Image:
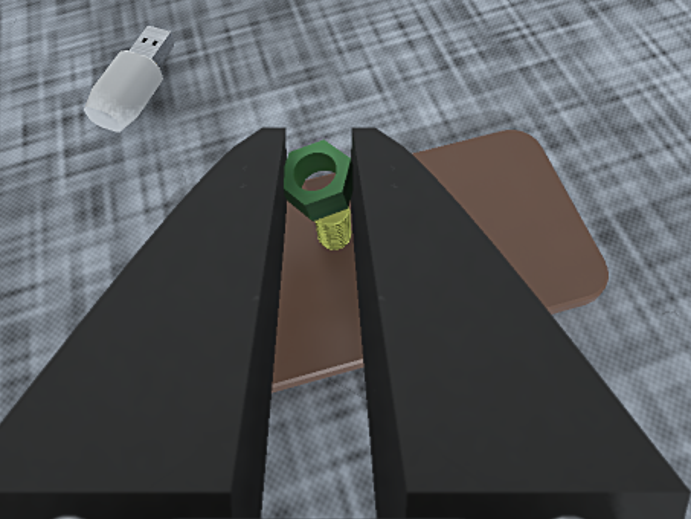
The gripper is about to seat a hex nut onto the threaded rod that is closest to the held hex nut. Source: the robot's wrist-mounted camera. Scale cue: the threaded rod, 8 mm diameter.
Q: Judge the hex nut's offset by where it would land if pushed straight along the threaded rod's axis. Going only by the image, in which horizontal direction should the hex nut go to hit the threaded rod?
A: Rightward
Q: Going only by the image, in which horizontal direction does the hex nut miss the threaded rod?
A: Leftward
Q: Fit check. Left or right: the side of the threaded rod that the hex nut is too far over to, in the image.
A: Left
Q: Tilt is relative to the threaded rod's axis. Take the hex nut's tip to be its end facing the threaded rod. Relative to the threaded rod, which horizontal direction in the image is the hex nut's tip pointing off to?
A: Right
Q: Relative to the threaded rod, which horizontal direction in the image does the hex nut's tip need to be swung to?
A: Left
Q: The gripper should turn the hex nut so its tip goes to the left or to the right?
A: So the tip goes to the left.
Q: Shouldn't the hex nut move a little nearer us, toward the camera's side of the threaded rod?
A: No
